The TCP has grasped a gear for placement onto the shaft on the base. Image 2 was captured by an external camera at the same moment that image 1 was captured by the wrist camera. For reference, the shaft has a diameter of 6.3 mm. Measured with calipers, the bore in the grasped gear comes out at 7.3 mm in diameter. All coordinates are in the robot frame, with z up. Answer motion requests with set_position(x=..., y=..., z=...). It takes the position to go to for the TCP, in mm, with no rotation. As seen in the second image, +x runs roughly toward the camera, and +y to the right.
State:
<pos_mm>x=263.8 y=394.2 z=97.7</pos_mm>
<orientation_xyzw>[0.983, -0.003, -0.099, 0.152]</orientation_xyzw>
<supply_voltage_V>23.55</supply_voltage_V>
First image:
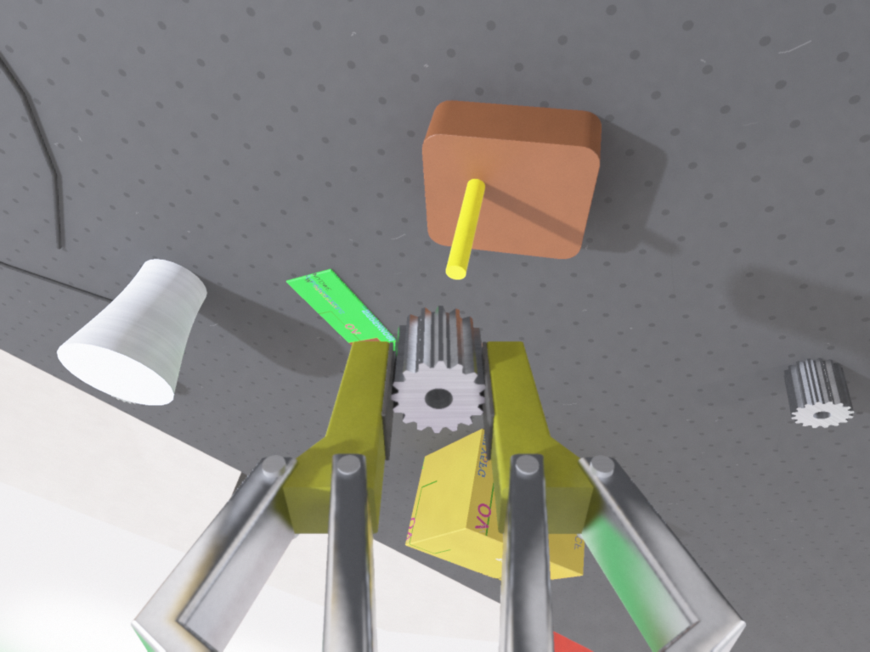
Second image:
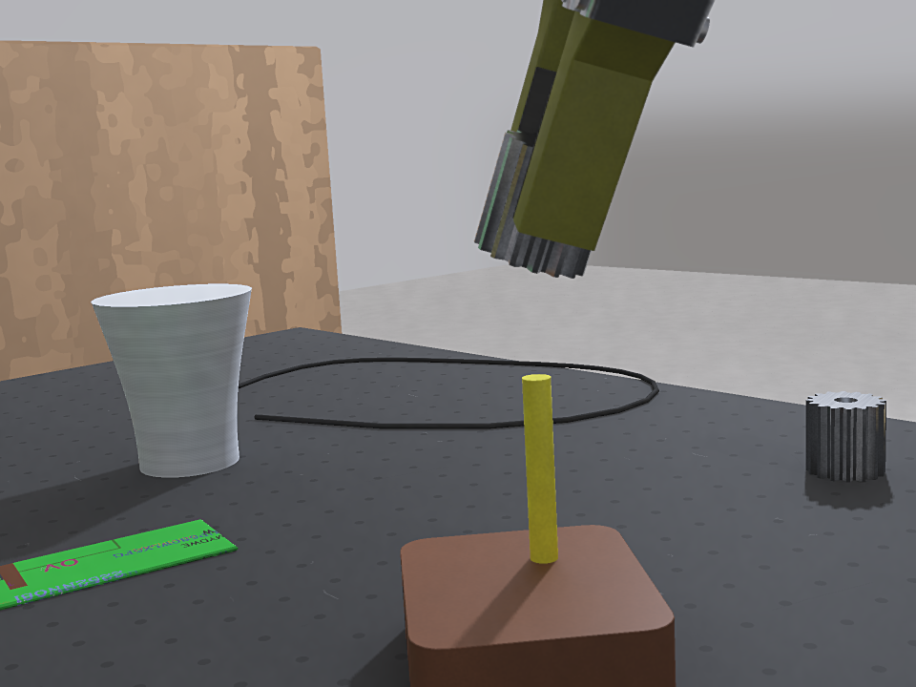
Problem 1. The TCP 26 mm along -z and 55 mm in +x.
set_position(x=318.8, y=394.2, z=71.7)
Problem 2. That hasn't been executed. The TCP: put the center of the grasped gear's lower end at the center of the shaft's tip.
set_position(x=264.1, y=394.5, z=71.2)
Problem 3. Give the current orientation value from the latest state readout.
[0.983, -0.003, -0.099, 0.152]
